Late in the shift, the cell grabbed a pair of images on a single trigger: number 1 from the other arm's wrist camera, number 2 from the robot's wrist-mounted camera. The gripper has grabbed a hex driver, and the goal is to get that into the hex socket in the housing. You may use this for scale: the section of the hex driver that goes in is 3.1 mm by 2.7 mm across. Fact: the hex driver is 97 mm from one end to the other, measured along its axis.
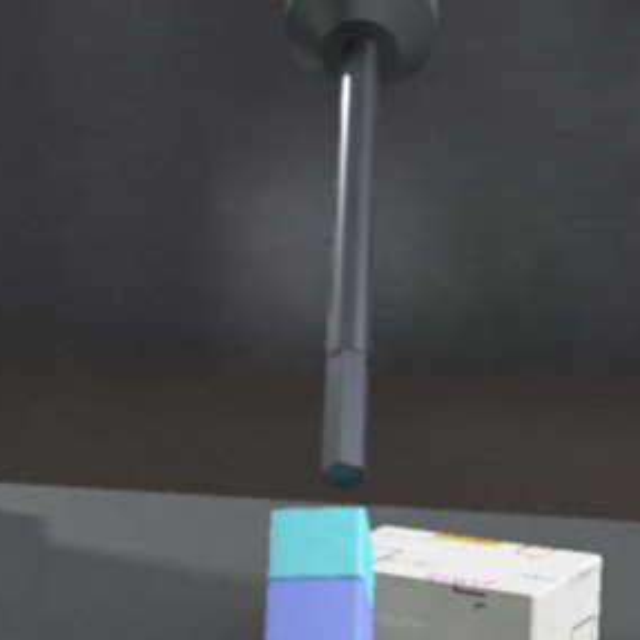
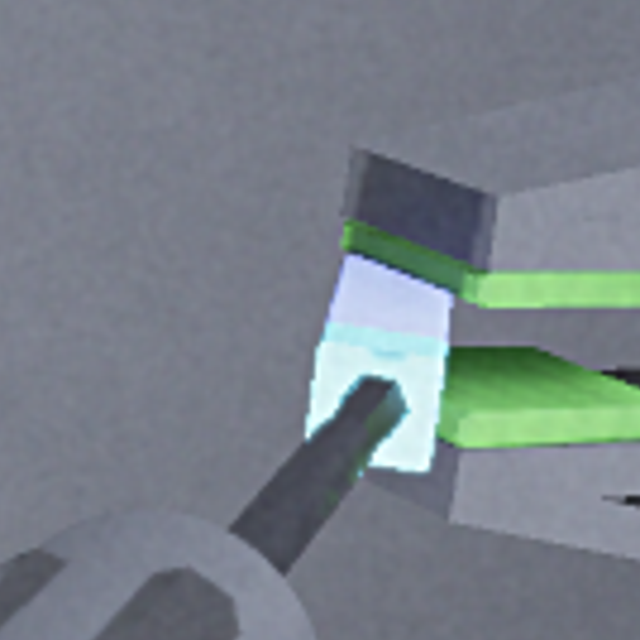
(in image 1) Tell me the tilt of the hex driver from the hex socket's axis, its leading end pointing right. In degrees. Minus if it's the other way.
0
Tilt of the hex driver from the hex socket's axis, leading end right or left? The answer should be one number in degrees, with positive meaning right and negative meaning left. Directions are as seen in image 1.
0
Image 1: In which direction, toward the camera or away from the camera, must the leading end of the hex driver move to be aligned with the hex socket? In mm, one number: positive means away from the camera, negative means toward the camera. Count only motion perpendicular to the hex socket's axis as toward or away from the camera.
0.4
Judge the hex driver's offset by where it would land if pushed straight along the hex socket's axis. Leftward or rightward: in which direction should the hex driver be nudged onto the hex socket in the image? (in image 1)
Leftward
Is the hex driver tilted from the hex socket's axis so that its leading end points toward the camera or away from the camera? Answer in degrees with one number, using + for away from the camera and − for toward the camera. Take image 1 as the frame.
-8
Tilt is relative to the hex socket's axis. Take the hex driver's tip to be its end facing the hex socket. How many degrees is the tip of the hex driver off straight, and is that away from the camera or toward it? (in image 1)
8°, toward the camera
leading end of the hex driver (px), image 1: (343, 478)
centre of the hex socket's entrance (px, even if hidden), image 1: (324, 531)
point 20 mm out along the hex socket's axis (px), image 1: (333, 279)
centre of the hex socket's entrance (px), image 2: (374, 406)
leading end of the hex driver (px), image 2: (379, 401)
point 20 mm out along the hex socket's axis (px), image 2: (355, 508)
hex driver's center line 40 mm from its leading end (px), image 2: (193, 629)
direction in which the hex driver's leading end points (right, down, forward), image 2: [0.24, -0.21, 0.95]
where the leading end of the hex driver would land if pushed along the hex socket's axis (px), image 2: (382, 384)
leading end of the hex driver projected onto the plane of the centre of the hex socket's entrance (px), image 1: (342, 529)
